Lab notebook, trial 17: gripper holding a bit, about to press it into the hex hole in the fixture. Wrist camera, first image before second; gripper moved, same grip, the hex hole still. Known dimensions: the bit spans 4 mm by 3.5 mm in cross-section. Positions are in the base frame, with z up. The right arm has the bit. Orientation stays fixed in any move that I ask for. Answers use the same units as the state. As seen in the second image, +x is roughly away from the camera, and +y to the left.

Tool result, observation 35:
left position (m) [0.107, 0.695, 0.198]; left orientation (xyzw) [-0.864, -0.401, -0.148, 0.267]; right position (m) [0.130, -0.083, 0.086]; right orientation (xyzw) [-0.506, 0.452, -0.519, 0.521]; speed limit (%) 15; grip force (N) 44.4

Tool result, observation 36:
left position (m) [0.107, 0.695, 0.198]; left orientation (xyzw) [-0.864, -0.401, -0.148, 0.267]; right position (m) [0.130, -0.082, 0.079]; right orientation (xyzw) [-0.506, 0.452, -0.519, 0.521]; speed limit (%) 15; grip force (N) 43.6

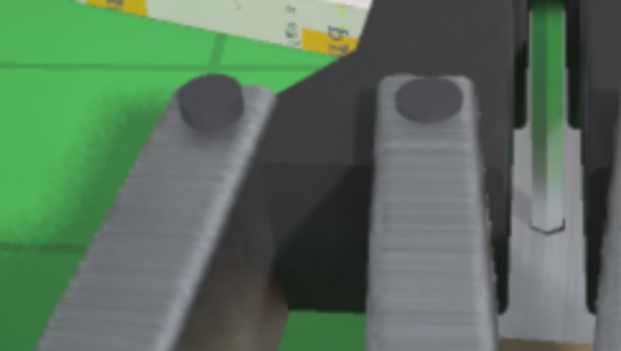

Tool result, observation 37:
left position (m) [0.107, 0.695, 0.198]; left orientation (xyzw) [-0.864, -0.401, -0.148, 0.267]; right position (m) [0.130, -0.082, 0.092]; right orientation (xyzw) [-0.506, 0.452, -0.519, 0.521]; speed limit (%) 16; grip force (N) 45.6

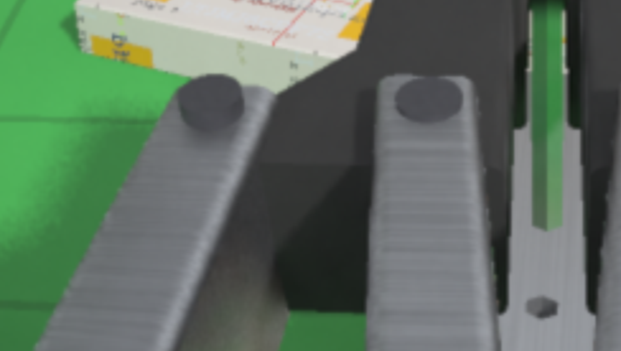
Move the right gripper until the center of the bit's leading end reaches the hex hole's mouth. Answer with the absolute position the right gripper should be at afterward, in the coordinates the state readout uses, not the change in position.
[0.130, -0.082, 0.078]
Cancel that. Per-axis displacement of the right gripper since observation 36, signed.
[0.000, 0.000, 0.013]
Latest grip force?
45.6 N
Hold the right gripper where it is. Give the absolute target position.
[0.130, -0.082, 0.092]
